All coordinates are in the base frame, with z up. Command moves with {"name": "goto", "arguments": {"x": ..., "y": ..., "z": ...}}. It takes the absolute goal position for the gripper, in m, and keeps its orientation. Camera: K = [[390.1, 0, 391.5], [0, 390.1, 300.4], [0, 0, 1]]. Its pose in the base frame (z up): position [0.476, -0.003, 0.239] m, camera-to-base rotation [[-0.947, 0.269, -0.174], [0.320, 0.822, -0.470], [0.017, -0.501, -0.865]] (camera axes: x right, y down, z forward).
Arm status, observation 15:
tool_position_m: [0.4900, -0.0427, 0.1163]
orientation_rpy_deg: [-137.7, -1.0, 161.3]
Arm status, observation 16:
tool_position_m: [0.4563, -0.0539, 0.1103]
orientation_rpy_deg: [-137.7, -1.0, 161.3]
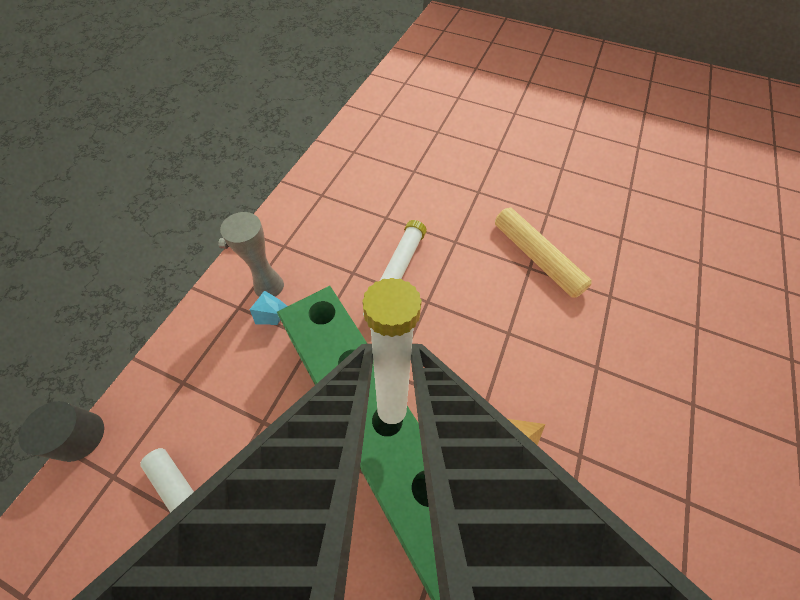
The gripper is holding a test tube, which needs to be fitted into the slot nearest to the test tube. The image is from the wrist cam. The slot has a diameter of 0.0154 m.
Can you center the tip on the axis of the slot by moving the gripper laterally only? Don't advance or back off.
{"name": "goto", "arguments": {"x": 0.4581, "y": -0.0546, "z": 0.1103}}

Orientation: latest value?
[-137.7, -1.0, 161.3]

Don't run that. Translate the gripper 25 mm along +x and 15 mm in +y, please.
{"name": "goto", "arguments": {"x": 0.4813, "y": -0.0389, "z": 0.1103}}

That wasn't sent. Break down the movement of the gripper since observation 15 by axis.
[-0.0337, -0.0112, -0.0060]
